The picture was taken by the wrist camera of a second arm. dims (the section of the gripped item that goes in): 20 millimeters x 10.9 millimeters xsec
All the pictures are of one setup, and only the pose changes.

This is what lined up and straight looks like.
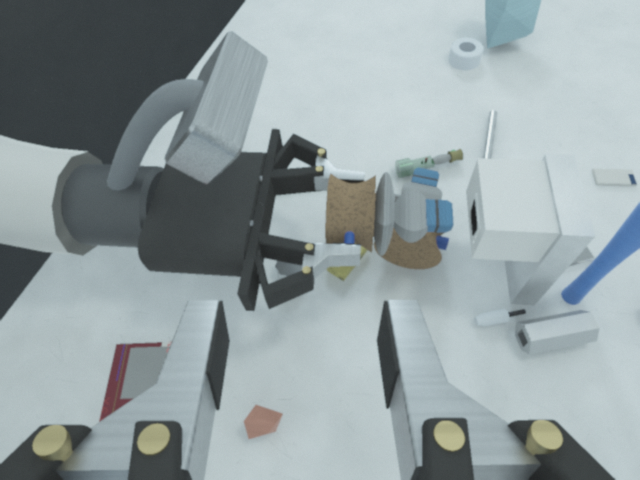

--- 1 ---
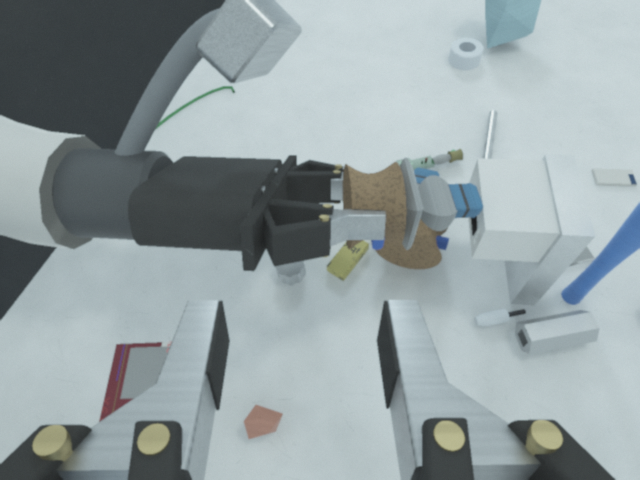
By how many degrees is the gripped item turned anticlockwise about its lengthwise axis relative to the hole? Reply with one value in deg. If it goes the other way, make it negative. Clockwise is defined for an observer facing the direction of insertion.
5

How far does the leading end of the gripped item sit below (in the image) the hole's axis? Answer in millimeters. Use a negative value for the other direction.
-10.5

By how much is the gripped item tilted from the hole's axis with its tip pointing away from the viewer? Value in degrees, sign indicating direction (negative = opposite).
9

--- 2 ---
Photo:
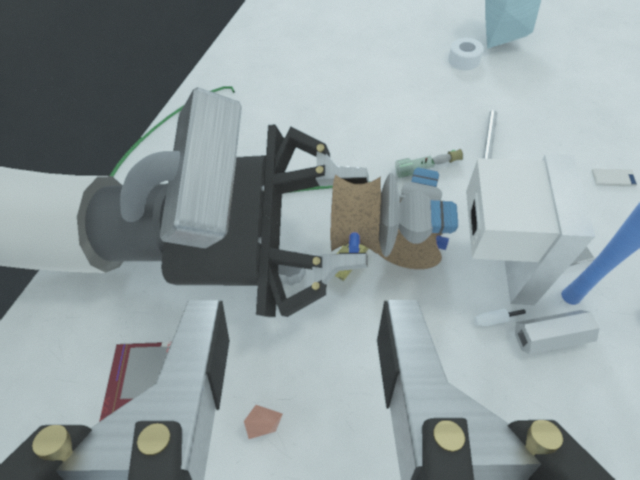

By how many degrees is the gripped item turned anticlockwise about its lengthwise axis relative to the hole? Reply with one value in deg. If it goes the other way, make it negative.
0

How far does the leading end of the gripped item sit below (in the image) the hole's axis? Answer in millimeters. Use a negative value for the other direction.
0.5

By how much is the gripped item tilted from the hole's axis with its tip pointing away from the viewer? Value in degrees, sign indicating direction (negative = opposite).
0

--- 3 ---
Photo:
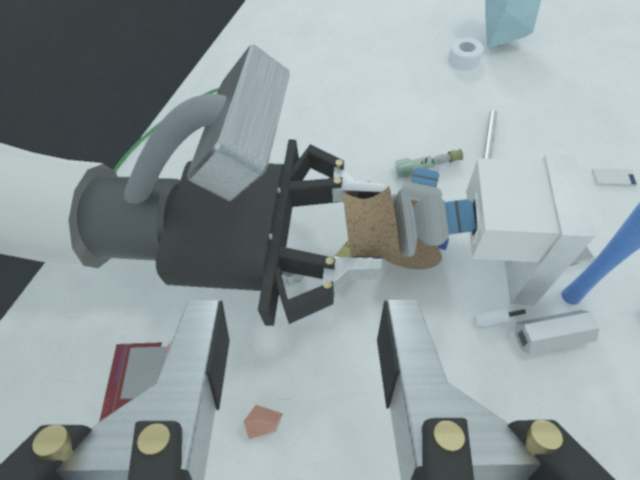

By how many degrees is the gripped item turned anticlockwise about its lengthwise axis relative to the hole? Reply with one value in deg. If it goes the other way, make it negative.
-30

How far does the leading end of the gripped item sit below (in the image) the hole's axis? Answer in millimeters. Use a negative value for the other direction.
-2.0

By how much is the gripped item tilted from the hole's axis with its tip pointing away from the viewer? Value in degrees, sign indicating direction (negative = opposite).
1
